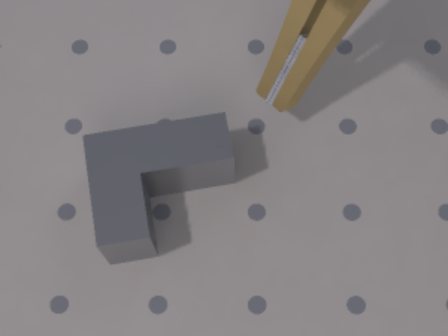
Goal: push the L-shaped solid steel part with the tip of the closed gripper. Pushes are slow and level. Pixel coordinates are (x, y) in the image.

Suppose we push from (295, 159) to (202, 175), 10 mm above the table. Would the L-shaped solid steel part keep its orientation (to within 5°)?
Yes

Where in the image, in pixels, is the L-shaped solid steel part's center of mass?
(150, 179)

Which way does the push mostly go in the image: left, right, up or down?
left
